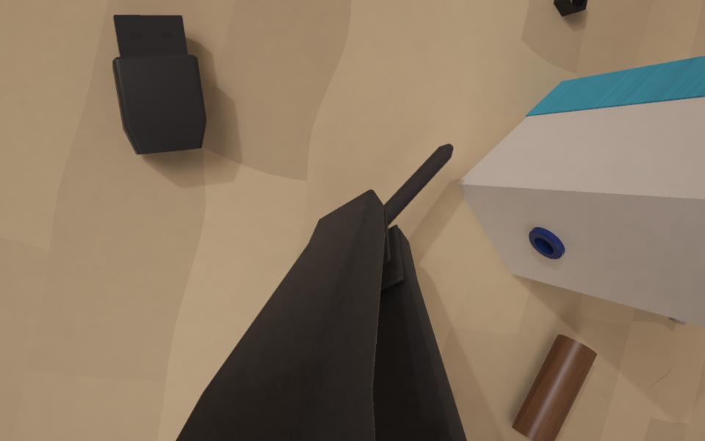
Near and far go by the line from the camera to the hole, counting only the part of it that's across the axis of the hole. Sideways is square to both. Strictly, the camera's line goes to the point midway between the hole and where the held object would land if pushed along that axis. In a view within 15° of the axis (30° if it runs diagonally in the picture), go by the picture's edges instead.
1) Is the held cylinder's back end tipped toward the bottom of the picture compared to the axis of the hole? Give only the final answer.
Yes
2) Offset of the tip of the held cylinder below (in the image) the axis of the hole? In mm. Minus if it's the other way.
-37.1
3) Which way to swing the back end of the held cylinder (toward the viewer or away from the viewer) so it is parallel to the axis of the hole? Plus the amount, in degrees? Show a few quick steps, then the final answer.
Tip at [450, 146]
20 mm back along its center line: [406, 193]
If it were straight, that would be at [400, 192]
The difference has a component of 3.0 px toward the viewer
At about 1.51 px/mm, that's 3.0 / 1.51 = 2.0 mm
Its back end leans asin(2.0 / 20) = 6° that way, so its tip points away from the viewer
Answer: Away, 6°
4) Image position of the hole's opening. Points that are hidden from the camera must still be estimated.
[543, 246]
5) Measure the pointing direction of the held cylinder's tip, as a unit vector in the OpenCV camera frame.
[0.64, -0.67, 0.38]
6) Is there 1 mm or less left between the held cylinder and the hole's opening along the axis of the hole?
Yes
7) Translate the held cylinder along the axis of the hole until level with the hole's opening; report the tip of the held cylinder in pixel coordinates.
[450, 146]
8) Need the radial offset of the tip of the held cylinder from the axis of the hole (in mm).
37.5 mm
